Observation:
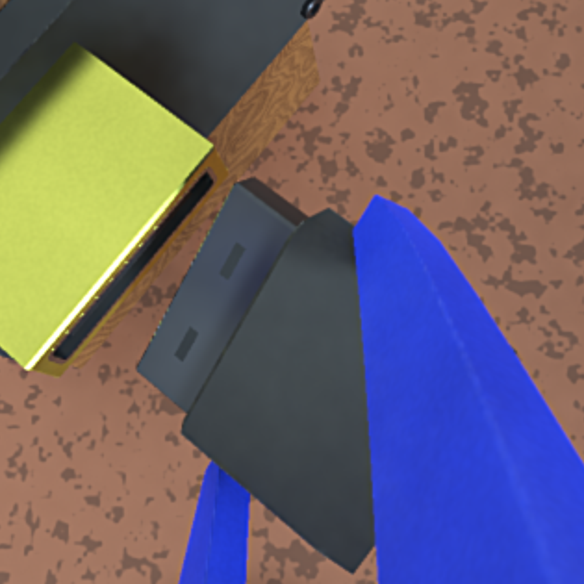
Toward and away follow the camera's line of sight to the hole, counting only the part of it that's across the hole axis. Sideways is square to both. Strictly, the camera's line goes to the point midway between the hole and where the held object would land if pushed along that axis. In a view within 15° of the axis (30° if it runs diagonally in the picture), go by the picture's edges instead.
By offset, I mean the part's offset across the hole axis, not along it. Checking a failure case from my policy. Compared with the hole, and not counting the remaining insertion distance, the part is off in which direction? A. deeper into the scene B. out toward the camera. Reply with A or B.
B
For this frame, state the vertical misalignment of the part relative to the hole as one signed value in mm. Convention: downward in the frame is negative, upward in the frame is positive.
+4 mm
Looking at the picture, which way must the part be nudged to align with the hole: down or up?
Down
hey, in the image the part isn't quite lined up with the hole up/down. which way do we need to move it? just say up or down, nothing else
down
